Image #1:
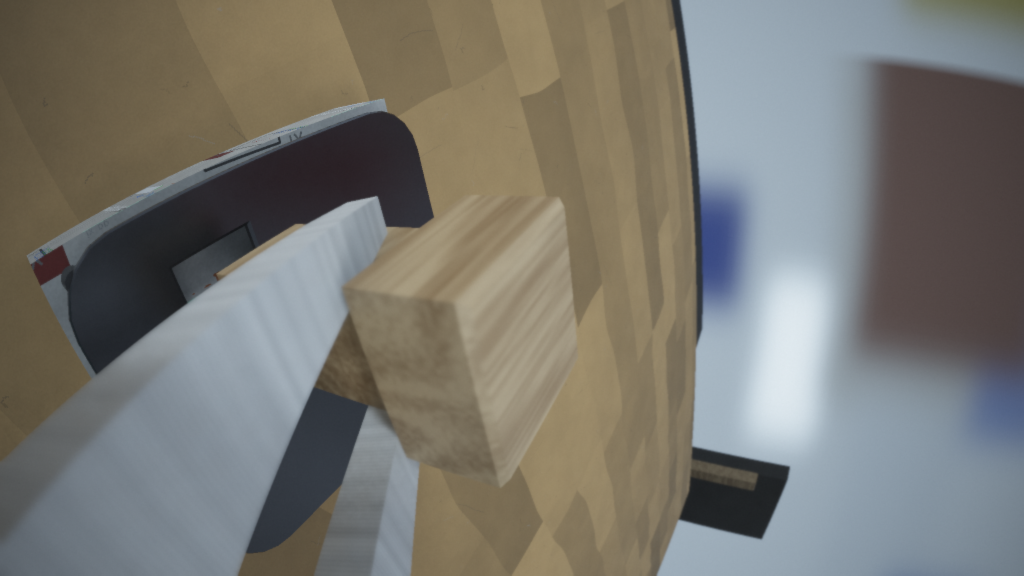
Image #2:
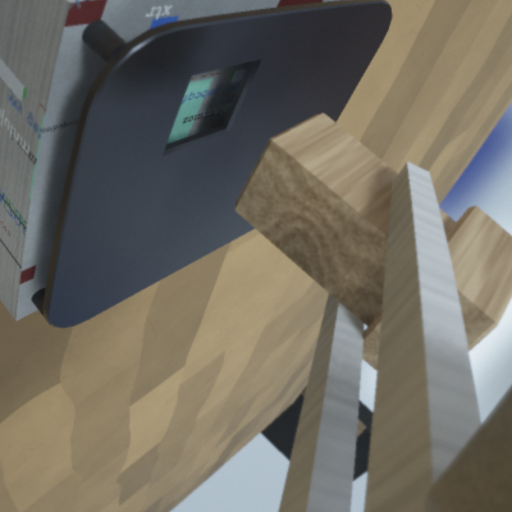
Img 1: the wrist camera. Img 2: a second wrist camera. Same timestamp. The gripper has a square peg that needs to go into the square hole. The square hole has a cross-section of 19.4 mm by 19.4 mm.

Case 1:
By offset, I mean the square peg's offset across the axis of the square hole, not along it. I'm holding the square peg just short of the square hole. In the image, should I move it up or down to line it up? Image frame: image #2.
down
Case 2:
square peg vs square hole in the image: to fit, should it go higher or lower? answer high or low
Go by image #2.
low
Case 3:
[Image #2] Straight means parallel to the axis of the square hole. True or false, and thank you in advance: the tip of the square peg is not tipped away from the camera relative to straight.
True
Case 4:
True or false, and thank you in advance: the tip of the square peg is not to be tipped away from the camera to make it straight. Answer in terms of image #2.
False
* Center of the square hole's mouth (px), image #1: (229,287)
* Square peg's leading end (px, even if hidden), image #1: (272,293)
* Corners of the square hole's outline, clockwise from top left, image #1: (172,268), (248,224), (279,303), (212,350)
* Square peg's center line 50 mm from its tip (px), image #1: (528,338)
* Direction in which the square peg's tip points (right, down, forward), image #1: [-0.89, -0.10, 0.43]
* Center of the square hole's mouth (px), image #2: (212,106)
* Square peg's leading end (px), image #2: (276,157)
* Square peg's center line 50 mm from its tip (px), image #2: (471,323)
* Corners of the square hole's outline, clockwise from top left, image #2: (193,77), (258,62), (227,130), (165,152)
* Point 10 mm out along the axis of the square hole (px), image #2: (244,135)
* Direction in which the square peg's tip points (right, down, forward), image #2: [-0.75, -0.64, 0.15]
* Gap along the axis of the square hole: 18.4 mm
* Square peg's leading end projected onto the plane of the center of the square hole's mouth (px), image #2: (215,102)
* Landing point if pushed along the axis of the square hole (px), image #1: (229,282)
